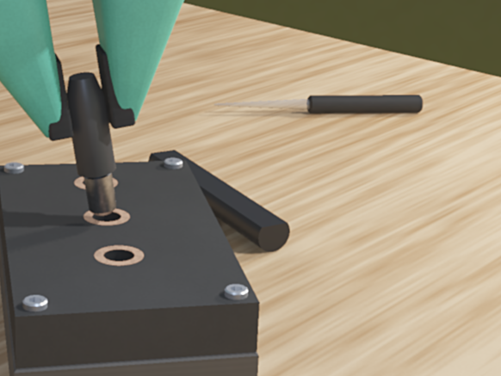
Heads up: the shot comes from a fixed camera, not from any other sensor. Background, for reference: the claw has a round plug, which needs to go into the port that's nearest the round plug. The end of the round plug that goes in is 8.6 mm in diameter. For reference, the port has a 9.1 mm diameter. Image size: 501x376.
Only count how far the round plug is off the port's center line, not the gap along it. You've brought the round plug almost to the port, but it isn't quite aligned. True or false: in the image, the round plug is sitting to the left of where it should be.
True
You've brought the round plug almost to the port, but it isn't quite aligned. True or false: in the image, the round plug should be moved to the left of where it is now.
False
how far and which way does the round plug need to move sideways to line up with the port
1.0 mm right
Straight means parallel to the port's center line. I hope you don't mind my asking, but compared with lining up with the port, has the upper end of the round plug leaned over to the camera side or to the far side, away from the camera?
Camera side
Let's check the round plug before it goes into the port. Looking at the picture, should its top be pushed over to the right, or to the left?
Right
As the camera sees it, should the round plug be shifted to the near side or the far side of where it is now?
the far side
